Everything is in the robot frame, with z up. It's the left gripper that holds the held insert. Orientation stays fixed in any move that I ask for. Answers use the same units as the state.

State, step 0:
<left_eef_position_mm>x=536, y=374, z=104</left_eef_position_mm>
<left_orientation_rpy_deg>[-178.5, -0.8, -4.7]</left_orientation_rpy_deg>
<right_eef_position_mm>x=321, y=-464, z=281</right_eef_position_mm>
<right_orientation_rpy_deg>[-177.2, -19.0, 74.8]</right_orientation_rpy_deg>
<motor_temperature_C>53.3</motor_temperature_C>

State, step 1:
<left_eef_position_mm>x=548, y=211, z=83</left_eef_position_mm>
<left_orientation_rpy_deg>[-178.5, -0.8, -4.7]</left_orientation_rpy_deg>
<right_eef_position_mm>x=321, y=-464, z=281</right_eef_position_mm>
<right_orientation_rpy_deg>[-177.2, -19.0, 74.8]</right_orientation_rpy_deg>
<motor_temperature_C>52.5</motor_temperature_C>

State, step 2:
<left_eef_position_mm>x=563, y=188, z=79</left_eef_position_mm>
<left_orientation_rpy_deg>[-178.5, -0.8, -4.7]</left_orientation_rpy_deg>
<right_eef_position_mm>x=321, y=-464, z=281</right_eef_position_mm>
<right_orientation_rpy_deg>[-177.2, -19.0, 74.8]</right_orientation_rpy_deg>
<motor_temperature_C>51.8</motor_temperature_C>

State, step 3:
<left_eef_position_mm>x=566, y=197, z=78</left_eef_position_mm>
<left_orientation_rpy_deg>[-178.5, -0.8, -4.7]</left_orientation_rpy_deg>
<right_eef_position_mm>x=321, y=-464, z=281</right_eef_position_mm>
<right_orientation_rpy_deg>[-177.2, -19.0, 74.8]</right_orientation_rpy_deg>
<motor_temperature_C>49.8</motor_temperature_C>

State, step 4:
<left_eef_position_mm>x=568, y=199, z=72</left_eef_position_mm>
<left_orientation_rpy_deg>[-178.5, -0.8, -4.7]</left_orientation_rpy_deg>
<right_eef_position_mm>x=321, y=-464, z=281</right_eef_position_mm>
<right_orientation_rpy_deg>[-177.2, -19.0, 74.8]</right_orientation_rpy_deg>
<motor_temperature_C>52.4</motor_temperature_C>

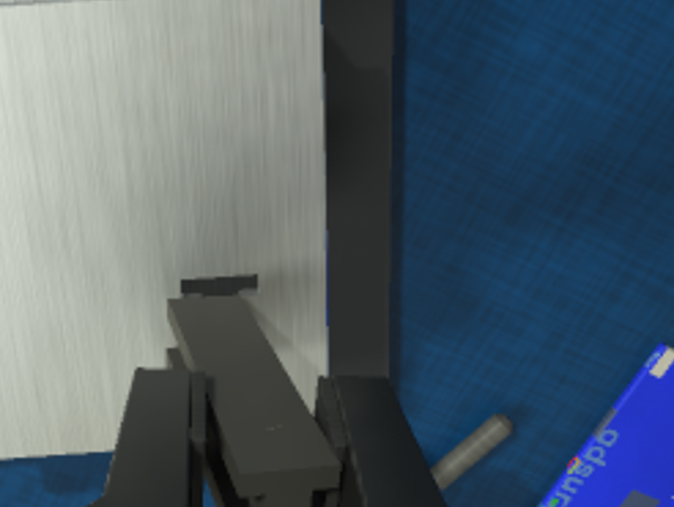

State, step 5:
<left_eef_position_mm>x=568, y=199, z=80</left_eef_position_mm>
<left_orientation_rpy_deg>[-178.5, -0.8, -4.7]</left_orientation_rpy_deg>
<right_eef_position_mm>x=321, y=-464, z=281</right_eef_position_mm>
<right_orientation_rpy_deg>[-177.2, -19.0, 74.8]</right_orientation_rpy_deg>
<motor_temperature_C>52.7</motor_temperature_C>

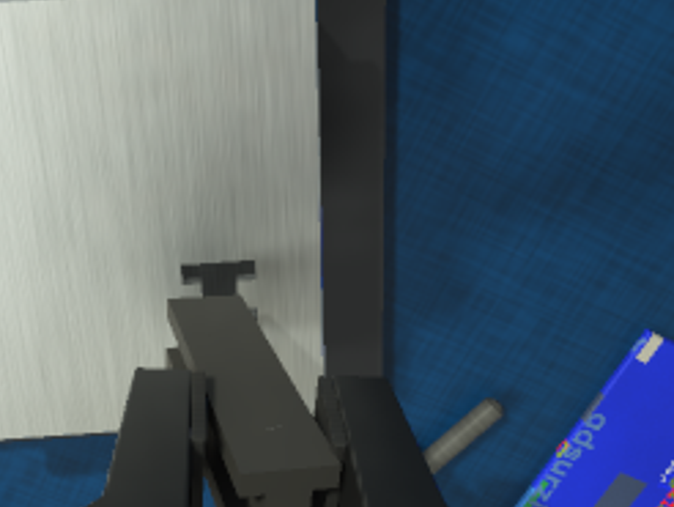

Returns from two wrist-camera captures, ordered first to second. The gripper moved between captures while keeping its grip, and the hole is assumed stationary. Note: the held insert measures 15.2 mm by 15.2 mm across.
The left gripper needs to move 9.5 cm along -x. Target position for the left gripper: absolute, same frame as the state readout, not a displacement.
x=473, y=199, z=80
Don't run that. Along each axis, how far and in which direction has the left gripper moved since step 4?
x=0, y=0, z=8
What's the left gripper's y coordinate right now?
199
